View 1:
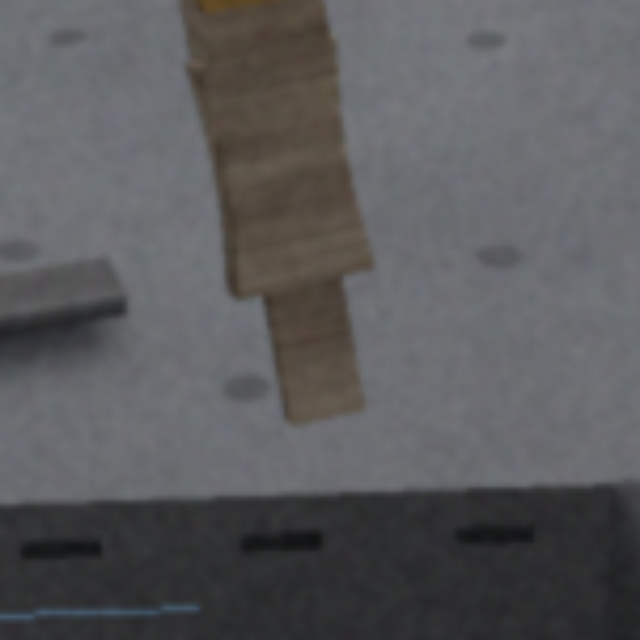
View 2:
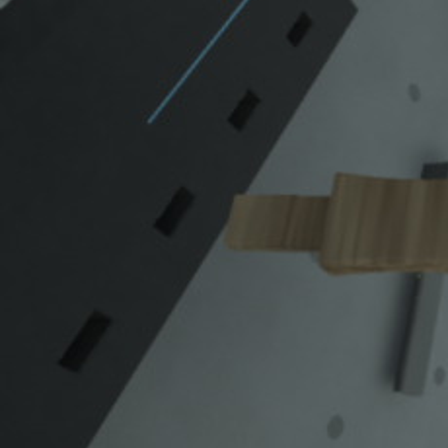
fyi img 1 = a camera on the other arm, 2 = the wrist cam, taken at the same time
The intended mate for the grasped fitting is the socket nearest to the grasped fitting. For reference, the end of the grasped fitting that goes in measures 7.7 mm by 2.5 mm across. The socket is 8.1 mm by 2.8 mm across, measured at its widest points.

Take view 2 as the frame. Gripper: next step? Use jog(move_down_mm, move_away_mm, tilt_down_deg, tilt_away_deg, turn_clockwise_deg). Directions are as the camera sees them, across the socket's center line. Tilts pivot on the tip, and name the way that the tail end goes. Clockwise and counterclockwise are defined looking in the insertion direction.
jog(-2.4, 4.3, -5, -20, 14)
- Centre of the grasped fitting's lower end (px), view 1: (325, 416)
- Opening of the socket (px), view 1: (279, 540)
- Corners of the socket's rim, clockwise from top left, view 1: (239, 533), (318, 531), (319, 548), (240, 550)
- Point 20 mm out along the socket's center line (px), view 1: (277, 378)
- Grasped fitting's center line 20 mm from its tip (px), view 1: (290, 220)
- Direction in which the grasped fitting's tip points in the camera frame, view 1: [0.18, 0.95, 0.24]
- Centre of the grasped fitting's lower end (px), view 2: (233, 222)
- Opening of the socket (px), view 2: (176, 210)
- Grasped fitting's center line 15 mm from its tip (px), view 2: (341, 224)
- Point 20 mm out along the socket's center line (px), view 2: (276, 202)
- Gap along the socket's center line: 16.4 mm
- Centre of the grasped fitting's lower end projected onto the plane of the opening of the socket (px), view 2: (150, 228)
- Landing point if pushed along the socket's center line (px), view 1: (325, 549)
